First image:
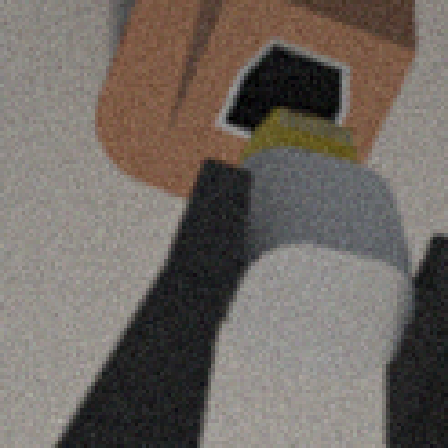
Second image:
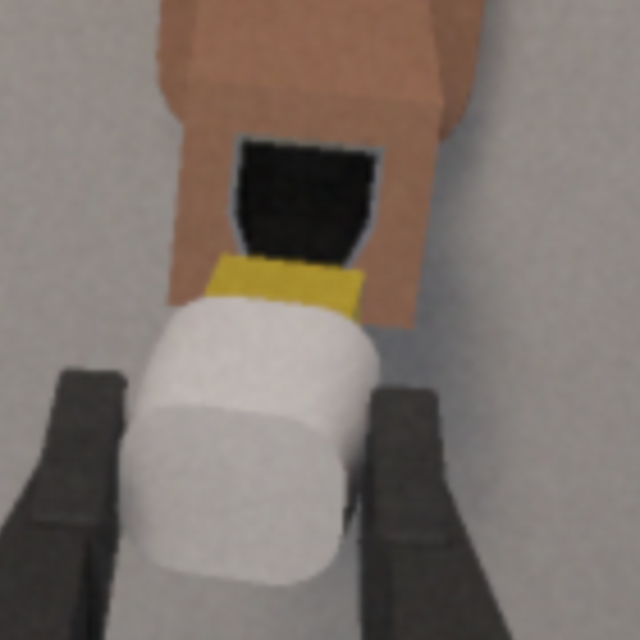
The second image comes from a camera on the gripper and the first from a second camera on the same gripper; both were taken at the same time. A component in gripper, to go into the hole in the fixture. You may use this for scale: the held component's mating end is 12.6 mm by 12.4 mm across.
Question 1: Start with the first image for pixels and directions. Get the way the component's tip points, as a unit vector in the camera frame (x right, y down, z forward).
[-0.14, -0.40, 0.91]
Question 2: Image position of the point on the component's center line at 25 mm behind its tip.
[318, 294]
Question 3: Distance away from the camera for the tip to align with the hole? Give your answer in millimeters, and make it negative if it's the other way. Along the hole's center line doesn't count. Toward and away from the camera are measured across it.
2
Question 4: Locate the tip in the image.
[295, 162]
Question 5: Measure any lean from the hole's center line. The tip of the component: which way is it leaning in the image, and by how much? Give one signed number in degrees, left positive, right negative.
8°
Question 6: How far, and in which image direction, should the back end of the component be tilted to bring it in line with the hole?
8° to the left
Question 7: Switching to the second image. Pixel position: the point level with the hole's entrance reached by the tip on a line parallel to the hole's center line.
[292, 227]
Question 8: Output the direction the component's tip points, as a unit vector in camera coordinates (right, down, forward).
[0.14, -0.33, 0.93]
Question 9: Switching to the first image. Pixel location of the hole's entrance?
[289, 99]
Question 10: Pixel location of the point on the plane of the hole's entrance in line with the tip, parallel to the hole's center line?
[302, 86]
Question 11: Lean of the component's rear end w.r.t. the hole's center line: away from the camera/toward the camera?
away
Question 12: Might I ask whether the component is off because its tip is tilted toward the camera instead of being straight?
Yes
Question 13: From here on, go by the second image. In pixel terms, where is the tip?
[289, 324]
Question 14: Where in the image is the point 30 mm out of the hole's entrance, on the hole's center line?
[300, 359]
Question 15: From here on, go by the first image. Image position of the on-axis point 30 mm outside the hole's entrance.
[276, 222]
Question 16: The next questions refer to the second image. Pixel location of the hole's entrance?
[302, 206]
